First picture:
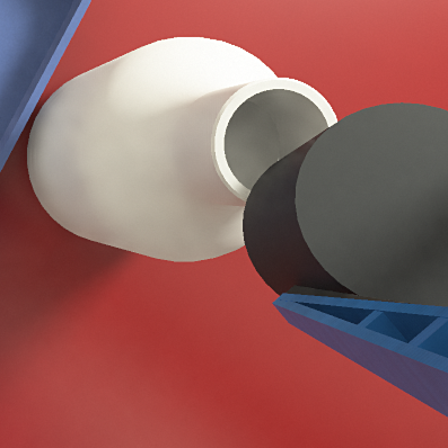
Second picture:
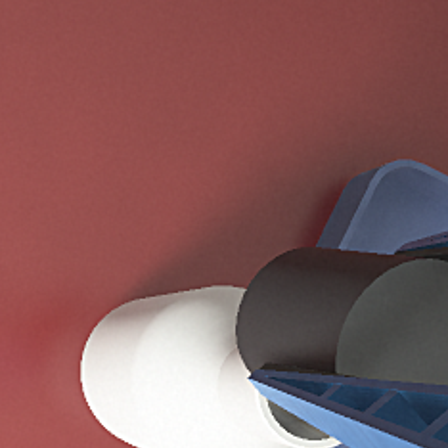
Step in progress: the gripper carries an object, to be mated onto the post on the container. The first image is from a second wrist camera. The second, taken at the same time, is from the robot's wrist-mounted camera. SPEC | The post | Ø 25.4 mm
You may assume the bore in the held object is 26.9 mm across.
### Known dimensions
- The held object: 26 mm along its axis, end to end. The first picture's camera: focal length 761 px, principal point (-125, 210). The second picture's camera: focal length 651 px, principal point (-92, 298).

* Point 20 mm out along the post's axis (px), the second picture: (376, 402)
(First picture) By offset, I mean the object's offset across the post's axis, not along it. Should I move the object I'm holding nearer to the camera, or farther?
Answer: I should move it nearer.
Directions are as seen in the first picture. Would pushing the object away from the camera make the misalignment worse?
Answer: Yes
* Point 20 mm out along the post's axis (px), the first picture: (343, 138)
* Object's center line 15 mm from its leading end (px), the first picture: (373, 216)
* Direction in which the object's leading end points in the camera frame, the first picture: [0.16, 0.17, 0.97]
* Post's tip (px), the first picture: (277, 143)
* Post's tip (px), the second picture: (312, 393)
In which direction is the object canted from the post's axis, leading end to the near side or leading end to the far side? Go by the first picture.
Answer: Far side
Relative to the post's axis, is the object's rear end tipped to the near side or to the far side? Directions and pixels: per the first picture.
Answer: Near side
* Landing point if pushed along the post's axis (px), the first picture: (309, 227)
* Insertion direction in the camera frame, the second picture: [0.00, 0.06, 1.00]
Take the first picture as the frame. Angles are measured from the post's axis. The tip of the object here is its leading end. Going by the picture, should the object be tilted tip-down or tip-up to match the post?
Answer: tip-up
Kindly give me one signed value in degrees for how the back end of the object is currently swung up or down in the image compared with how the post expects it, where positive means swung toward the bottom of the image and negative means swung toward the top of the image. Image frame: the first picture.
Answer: -12.4°
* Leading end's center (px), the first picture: (334, 230)
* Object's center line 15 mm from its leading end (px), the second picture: (361, 335)
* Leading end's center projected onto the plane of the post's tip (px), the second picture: (280, 321)
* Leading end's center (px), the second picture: (301, 320)
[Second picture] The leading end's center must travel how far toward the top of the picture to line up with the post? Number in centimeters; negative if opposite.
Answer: -1.59
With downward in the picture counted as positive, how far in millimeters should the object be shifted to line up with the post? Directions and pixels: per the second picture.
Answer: +15.9 mm
